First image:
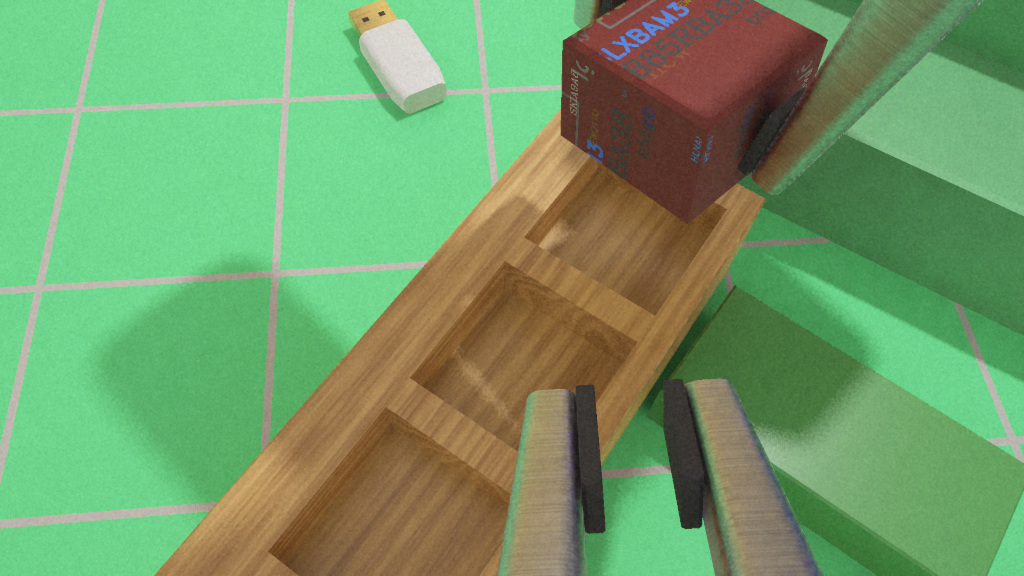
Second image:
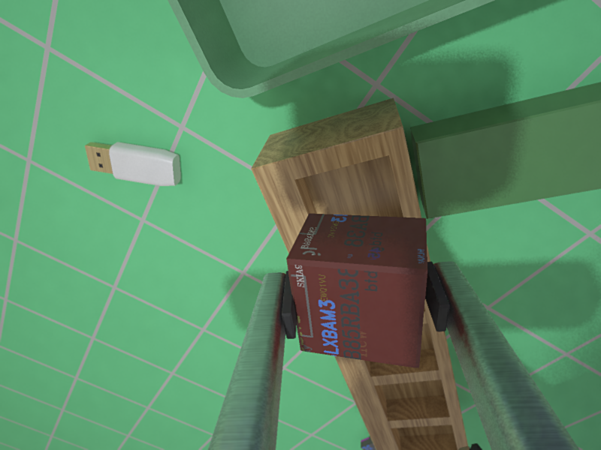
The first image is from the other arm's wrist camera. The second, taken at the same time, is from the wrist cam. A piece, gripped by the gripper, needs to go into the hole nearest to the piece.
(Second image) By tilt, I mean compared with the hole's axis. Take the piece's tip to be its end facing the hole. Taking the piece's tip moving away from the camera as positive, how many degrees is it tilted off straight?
2°

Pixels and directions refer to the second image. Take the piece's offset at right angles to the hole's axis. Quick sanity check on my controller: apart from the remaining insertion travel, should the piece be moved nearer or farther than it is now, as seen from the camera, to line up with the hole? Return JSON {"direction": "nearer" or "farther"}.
{"direction": "farther"}

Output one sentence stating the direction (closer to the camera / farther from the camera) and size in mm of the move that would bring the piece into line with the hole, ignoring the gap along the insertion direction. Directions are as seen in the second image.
Move it 1.5 mm farther from the camera.

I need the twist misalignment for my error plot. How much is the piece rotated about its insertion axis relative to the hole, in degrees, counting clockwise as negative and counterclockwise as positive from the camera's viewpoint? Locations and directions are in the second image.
-13°

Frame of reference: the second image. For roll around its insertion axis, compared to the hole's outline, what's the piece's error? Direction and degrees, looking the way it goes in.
Clockwise 13°

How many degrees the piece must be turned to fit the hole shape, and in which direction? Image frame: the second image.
13° counterclockwise

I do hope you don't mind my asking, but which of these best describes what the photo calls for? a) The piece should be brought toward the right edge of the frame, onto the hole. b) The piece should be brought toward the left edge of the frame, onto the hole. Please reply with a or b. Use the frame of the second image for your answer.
b

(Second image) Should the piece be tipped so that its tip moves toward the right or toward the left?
Its tip should move toward the left.
